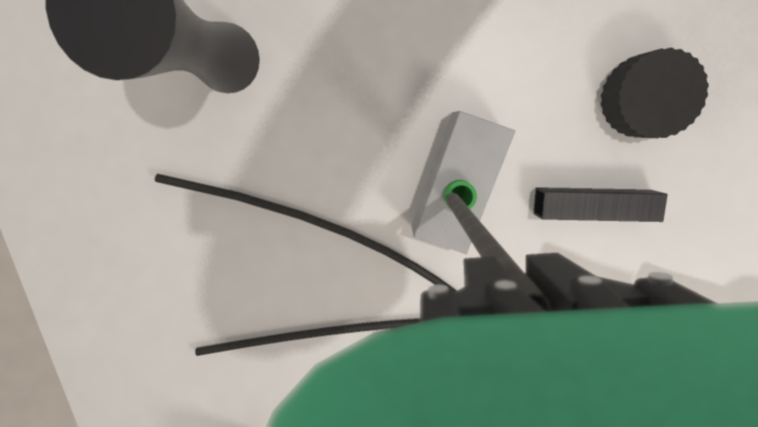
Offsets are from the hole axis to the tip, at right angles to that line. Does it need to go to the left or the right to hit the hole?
right

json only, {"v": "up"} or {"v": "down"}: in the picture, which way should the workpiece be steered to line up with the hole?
{"v": "up"}

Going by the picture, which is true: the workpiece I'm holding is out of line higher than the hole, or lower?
lower

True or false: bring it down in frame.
False
